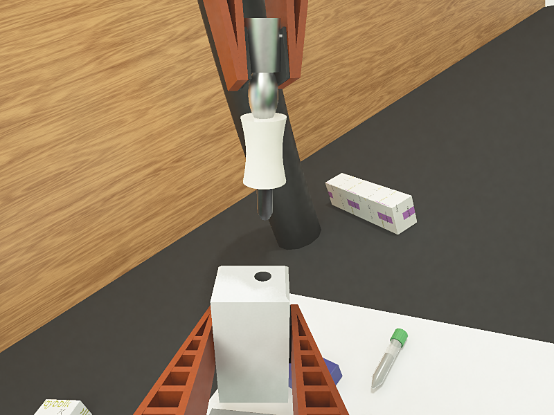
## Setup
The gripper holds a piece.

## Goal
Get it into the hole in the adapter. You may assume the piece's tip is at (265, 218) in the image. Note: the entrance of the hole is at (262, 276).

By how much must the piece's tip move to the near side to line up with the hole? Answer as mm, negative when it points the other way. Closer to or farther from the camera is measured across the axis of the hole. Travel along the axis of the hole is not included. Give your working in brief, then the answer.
Tip at (265, 218), hole at (262, 276)
Gap along the axis ≈ 24.3 mm
Pushed straight in, it lands at (265, 275)
Its miss has a component of 0.3 px to the far side
Scale that way ≈ 1.54 px/mm
Offset = 0.3 / 1.54 = 0.2 mm
=> 0.2
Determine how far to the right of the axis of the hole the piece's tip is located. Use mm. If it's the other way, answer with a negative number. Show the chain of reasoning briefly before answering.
Tip at (265, 218), hole at (262, 276)
Gap along the axis ≈ 24.3 mm
Pushed straight in, it lands at (265, 275)
Its miss has a component of 3.1 px right
Scale that way ≈ 2.66 px/mm
Offset = 3.1 / 2.66 = 1.2 mm
=> 1.2
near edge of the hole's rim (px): (262, 281)
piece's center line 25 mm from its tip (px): (264, 149)
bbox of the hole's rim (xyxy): [254, 271, 271, 281]
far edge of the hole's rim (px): (262, 271)
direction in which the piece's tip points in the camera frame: [0.00, 0.91, 0.42]
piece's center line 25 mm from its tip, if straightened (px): (264, 149)
